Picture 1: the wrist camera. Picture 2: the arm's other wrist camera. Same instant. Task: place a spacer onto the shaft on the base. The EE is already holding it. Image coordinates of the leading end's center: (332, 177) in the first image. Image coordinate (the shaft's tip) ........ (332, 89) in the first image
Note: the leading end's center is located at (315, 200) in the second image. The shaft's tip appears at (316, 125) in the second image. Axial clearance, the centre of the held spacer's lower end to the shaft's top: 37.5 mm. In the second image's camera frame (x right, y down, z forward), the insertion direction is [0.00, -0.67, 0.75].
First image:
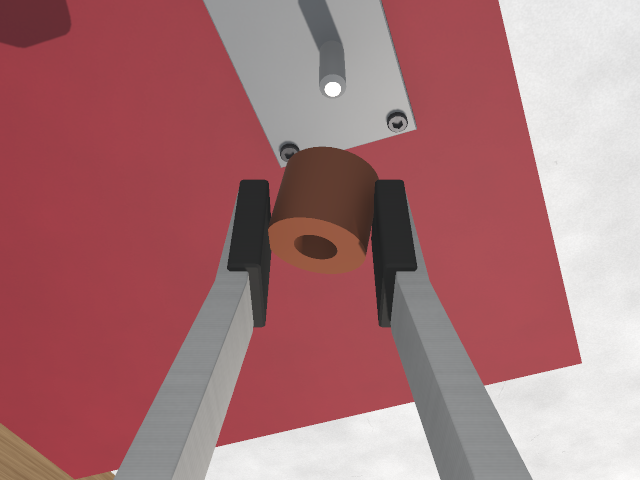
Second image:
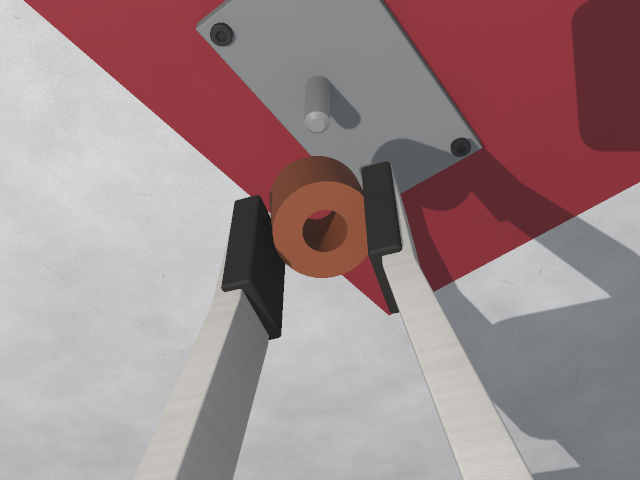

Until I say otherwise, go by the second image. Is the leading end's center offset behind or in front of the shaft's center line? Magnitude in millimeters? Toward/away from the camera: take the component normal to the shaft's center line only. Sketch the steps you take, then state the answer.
The second image: leading end at (315, 200), shaft at (316, 125)
The first image: leading end at (332, 177), shaft at (332, 89)
Let g be the gap along the axis, d the offset away from the second image's camera, and s the offset to the right in the second image
s ≈ -0.2 mm
In the second image it looks 17.8 mm out along the axis: 0.53 g + 0.85 d = 17.8
In the first image it looks 20.2 mm out along the axis: 0.48 g - 0.82 d - 0.31 s = 20.2
Solving: g = 37.6 mm, d = -2.5 mm
Answer: 2.5 mm in front
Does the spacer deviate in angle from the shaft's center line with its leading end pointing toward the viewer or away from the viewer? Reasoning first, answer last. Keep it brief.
Leading end at (315, 200)
10 mm back along its center line: (320, 215)
If it were straight, that would be at (315, 227)
The difference has a component of 10.7 px toward the viewer
At about 3.35 px/mm, that's 10.7 / 3.35 = 3.2 mm
Its rear end leans asin(3.2 / 10) = 19° that way, so its leading end points away from the viewer
Answer: away
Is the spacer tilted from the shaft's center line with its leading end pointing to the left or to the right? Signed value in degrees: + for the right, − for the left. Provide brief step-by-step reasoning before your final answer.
Leading end at (315, 200)
10 mm back along its center line: (320, 215)
If it were straight, that would be at (315, 227)
The difference has a component of 4.6 px to the right
At about 4.38 px/mm, that's 4.6 / 4.38 = 1.1 mm
Its rear end leans asin(1.1 / 10) = 6° that way, so its leading end points to the left
Answer: -6
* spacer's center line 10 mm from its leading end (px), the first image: (324, 212)
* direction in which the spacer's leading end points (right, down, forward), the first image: [0.20, -0.83, 0.52]
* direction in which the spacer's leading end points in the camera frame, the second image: [-0.11, -0.39, 0.91]
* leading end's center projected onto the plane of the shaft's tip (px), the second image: (316, 118)
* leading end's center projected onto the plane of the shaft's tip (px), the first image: (330, 96)
